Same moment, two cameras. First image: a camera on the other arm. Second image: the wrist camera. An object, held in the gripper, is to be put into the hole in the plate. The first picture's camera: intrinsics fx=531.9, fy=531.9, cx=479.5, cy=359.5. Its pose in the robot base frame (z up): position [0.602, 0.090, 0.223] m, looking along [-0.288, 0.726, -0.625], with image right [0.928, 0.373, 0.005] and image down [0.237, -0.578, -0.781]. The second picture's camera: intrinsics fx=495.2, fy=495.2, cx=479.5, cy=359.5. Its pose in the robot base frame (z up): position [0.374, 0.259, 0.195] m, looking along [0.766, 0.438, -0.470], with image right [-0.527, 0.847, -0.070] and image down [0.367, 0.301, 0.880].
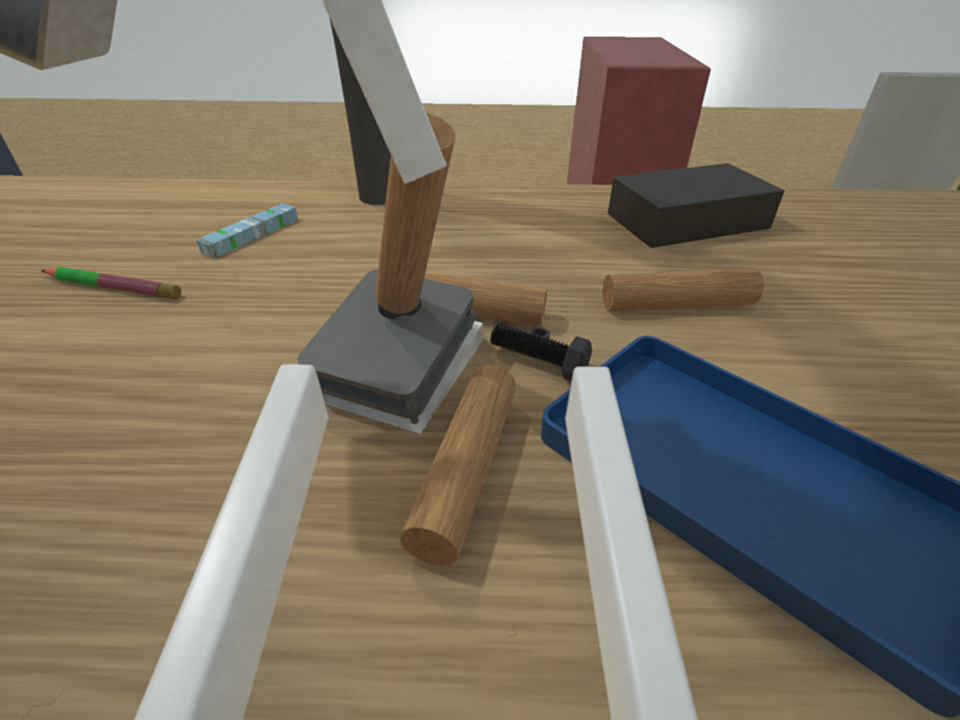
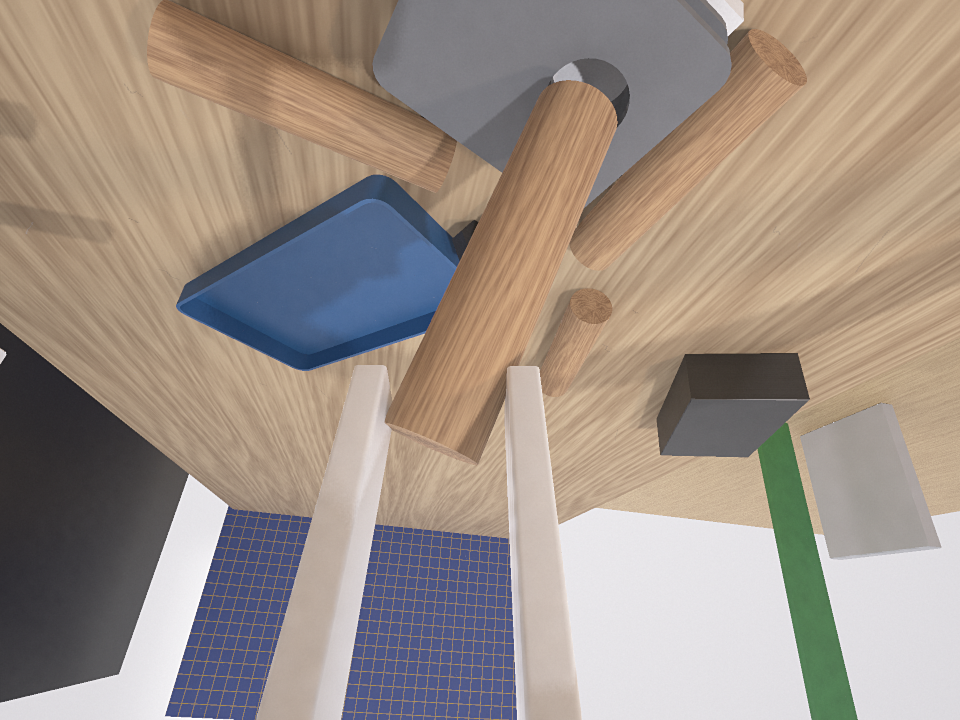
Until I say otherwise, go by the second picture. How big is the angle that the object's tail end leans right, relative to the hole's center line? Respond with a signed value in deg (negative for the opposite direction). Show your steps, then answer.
Tip at [575, 117]
50 mm back along its center line: [519, 244]
If it were straight, that would be at [556, 221]
The difference has a component of 34.8 px left
At about 3.56 px/mm, that's 34.8 / 3.56 = 9.8 mm
Its tail end leans asin(9.8 / 50) = 11° that way, so its tip points right
Final answer: -11

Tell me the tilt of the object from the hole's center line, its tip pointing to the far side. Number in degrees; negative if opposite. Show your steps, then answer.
If it were straight, the object would be seen about 30° from end-on
It's seen about 46° from end-on
Its tail end leans 46 - 30 = 16° to the far side, so its tip points to the near side
Final answer: -16
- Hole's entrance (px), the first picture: [399, 304]
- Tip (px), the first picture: [397, 295]
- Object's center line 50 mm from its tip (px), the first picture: [407, 236]
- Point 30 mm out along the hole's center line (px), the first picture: [391, 266]
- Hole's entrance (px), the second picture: [586, 102]
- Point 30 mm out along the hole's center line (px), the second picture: [577, 157]
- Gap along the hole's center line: 9.3 mm
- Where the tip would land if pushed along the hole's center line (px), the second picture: [578, 101]
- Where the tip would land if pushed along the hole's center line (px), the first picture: [400, 307]
